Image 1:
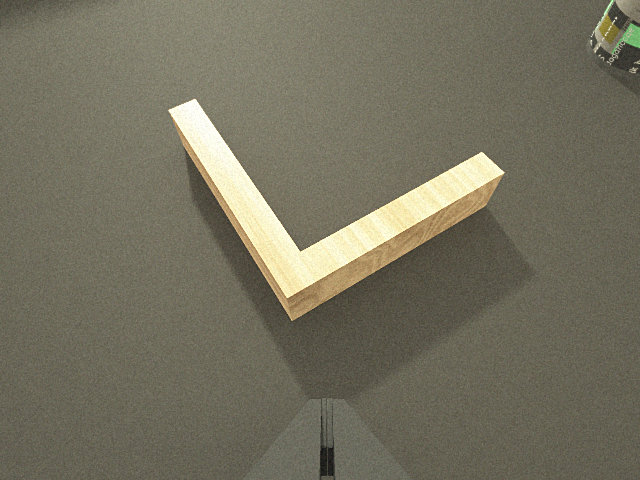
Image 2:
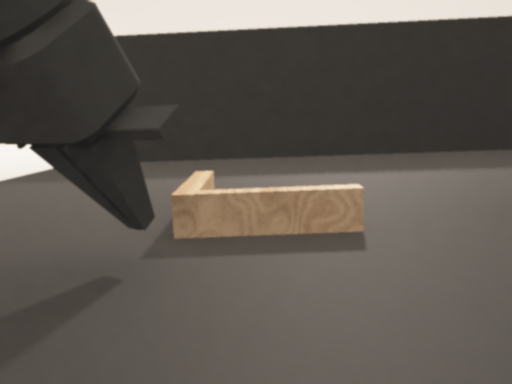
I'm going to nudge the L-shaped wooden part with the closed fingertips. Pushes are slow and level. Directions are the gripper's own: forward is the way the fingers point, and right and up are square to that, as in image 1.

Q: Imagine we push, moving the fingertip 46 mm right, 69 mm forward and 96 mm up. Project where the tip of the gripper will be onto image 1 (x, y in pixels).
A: [413, 167]

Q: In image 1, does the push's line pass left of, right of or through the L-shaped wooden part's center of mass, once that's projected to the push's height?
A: Right of it

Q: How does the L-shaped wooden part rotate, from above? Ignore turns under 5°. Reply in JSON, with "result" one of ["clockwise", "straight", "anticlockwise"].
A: {"result": "anticlockwise"}

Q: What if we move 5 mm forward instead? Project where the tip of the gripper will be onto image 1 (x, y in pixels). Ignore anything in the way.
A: [326, 403]
